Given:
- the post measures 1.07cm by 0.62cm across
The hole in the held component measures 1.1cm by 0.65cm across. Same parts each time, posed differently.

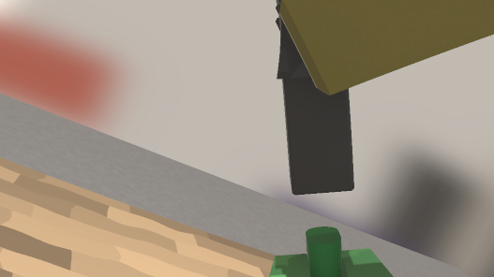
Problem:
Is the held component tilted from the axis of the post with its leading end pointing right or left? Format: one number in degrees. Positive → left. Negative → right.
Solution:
0

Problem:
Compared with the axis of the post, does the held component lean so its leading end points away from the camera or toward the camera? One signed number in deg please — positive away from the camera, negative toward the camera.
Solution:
0

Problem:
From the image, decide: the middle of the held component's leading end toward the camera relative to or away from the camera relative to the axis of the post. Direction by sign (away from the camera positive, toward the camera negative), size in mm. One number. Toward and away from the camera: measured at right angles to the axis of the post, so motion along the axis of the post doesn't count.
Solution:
0.0

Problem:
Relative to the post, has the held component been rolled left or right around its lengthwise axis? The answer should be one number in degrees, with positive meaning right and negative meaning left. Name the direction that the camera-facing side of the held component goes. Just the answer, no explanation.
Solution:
0

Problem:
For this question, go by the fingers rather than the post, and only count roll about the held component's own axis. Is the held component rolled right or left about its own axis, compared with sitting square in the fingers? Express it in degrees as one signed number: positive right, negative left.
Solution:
0
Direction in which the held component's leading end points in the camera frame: [0.08, 0.97, 0.21]

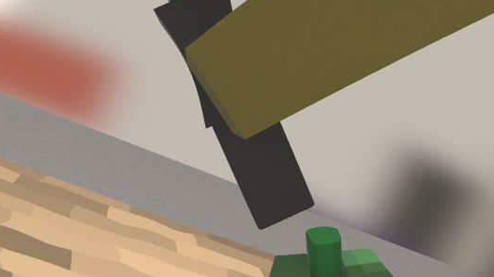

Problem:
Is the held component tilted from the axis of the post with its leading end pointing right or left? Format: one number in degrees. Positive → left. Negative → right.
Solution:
-18

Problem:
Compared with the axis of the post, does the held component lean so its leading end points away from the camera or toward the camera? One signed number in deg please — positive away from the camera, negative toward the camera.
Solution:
+2

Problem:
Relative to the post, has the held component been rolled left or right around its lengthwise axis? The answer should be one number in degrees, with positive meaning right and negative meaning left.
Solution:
+9

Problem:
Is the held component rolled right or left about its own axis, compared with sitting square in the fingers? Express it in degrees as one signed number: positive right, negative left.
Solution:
+5
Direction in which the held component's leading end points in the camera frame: [0.39, 0.89, 0.21]

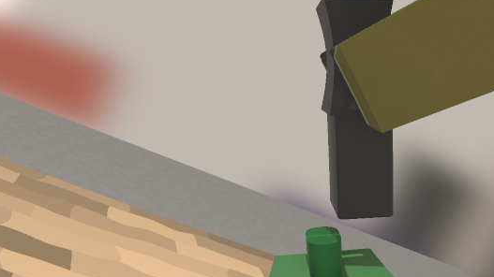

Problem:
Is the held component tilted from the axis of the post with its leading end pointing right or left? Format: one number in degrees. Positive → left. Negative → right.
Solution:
+1

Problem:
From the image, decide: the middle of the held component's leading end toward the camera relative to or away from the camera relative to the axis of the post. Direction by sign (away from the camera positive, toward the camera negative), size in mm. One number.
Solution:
+8.2

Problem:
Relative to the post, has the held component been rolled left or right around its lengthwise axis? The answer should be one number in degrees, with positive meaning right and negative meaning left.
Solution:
0

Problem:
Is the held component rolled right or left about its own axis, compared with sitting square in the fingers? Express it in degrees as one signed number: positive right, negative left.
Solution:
0
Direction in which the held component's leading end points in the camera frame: [0.06, 0.98, 0.21]

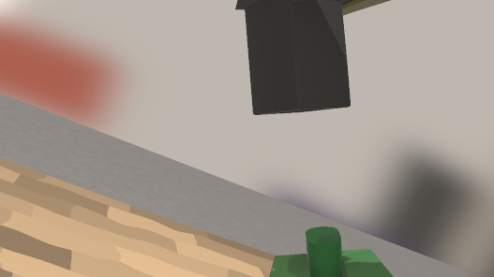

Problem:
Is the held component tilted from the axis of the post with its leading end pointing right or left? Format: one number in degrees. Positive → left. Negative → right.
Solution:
0

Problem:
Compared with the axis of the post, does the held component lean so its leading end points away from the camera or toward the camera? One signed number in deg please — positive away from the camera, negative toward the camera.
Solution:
-6

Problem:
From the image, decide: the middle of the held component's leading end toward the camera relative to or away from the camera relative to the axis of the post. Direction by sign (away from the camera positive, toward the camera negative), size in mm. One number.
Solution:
-4.2

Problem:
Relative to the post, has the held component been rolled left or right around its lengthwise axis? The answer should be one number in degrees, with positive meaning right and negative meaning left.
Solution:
+31
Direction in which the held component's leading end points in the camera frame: [0.08, 0.99, 0.12]

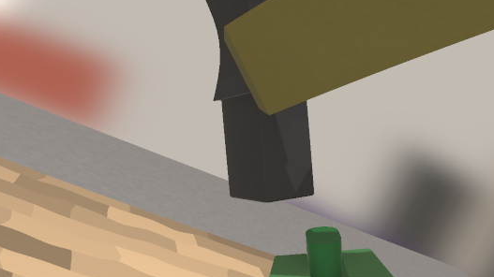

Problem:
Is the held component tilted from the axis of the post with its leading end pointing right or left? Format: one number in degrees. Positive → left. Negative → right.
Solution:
0

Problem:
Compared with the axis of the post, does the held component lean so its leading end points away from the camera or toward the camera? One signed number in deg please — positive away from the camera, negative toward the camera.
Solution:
-6

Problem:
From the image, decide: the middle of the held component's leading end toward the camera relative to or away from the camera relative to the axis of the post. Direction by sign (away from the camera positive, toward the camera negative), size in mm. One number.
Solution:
+4.5

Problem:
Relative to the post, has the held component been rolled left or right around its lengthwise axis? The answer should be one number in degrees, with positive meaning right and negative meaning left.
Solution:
+31

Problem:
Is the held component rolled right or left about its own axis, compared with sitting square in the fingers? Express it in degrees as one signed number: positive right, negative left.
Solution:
+31
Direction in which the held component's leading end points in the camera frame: [0.09, 0.99, 0.11]

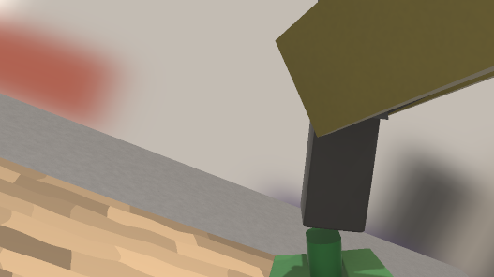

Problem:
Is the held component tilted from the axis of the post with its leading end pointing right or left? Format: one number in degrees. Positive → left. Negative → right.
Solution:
+10

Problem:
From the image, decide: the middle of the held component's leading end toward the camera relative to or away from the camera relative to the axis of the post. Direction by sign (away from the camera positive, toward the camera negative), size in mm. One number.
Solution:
-1.4

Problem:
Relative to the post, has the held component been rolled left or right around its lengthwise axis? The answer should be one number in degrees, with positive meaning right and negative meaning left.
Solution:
-1

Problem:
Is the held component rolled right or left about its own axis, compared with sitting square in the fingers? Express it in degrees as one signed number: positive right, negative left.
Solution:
+30
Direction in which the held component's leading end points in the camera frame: [-0.10, 0.97, 0.22]

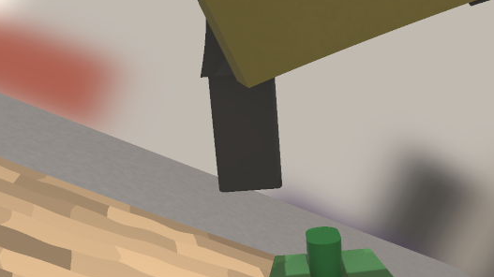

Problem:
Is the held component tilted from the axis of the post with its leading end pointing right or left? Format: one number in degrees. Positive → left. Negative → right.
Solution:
+1

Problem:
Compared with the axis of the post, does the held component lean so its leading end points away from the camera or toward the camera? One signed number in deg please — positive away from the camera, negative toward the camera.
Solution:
+5

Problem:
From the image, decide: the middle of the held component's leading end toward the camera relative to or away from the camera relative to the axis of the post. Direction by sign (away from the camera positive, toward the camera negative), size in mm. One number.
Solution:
-0.5

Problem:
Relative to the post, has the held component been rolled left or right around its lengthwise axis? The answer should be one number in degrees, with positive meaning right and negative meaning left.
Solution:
+1

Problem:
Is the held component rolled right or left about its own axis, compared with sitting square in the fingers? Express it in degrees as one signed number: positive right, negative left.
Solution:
0
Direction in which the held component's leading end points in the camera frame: [0.07, 0.95, 0.30]

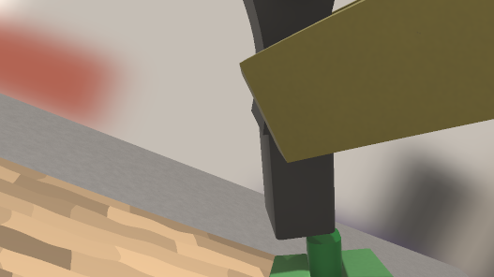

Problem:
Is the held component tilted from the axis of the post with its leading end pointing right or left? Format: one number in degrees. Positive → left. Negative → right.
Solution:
+1

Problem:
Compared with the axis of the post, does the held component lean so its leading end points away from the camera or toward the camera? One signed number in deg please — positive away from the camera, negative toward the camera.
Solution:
+10

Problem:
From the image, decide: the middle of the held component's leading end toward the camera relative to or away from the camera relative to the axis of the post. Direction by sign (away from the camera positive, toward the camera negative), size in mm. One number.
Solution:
+1.0

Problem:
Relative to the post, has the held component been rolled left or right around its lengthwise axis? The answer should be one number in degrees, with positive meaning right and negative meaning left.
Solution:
+8

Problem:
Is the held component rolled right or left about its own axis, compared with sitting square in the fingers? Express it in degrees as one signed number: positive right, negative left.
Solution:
+19
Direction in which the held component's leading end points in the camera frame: [0.07, 0.92, 0.38]
